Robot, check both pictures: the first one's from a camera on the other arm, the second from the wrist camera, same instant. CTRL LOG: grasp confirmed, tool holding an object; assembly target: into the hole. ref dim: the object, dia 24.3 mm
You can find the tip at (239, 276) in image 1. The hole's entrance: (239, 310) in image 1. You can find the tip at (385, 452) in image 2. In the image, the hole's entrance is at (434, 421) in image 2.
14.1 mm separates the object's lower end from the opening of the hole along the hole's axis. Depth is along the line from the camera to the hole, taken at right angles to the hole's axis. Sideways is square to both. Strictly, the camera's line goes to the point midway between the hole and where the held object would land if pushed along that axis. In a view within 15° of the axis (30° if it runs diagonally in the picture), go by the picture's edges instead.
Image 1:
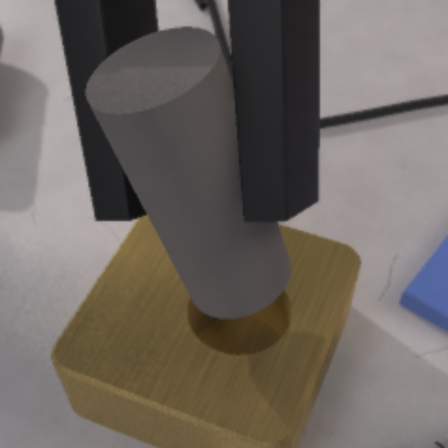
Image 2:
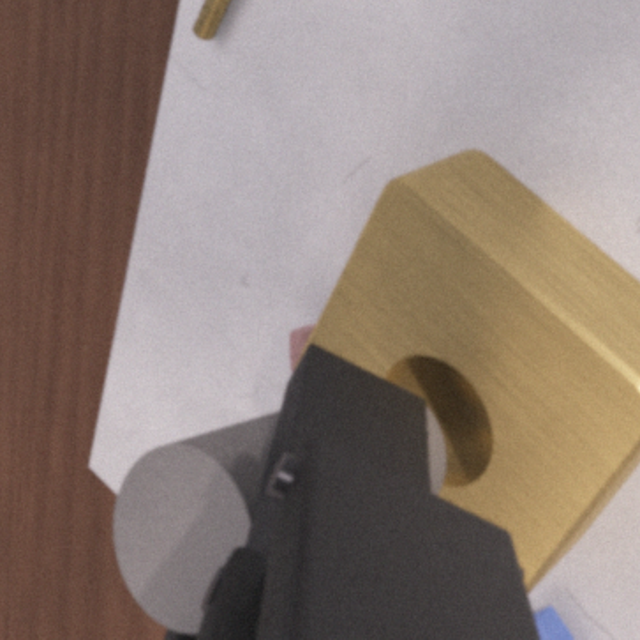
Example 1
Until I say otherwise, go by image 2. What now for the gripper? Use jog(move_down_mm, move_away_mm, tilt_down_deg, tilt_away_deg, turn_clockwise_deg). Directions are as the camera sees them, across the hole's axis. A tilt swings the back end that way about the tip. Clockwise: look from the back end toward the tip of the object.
jog(0.6, -0.3, 7, 16, 0)
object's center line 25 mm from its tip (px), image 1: (205, 195)
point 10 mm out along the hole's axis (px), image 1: (239, 285)
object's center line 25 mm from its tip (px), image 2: (304, 486)
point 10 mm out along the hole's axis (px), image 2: (402, 444)
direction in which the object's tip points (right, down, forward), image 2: [0.48, 0.07, 0.87]
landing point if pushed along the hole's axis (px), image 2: (431, 419)
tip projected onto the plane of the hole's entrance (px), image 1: (238, 312)
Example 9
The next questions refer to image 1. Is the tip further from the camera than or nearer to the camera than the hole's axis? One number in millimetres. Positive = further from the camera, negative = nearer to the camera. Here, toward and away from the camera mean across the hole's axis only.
-0.7
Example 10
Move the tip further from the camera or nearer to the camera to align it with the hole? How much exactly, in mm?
0.7 mm further
